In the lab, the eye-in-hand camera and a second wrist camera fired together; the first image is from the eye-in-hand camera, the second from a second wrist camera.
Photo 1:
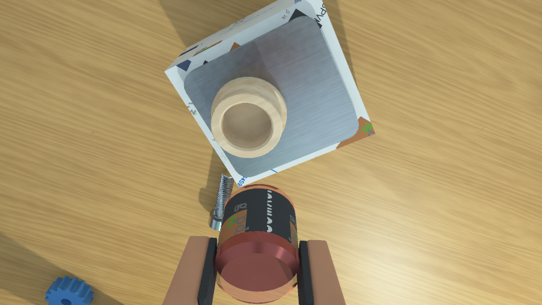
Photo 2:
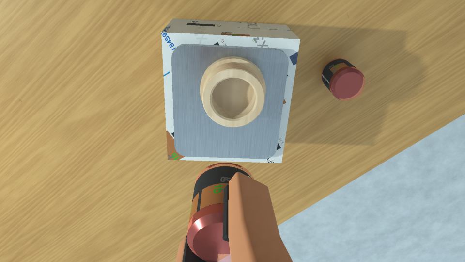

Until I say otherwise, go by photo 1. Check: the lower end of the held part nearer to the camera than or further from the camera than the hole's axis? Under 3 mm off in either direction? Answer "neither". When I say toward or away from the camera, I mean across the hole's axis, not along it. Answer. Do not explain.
neither
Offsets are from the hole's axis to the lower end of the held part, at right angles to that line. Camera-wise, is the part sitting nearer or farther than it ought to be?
nearer
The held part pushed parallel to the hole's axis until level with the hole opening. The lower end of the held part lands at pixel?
[268, 127]
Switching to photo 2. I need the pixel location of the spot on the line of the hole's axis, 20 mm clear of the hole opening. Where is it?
[234, 115]
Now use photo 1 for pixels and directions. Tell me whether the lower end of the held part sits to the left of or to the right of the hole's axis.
Right
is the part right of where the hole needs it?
yes
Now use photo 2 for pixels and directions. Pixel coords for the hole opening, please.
[233, 99]
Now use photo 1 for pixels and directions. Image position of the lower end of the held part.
[259, 209]
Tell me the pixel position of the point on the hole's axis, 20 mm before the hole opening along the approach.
[241, 147]
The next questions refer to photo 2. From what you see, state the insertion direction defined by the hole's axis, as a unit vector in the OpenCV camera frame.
[-0.03, -0.47, 0.88]
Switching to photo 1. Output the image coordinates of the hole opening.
[246, 127]
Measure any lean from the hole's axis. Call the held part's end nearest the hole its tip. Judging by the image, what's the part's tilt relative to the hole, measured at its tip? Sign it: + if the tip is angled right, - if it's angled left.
-3°
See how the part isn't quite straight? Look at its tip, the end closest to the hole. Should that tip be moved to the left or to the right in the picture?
Right
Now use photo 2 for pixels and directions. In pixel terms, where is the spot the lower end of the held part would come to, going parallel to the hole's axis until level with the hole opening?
[224, 115]
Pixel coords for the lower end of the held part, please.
[225, 183]
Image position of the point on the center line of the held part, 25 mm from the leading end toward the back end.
[223, 234]
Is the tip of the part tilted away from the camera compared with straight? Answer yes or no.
no
